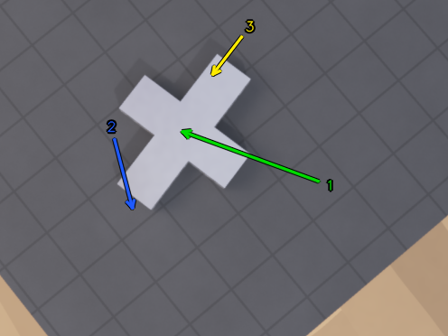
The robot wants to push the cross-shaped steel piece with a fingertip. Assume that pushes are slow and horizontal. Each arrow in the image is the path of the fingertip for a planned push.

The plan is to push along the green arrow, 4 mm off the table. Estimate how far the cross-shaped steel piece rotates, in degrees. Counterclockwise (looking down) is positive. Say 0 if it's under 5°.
0
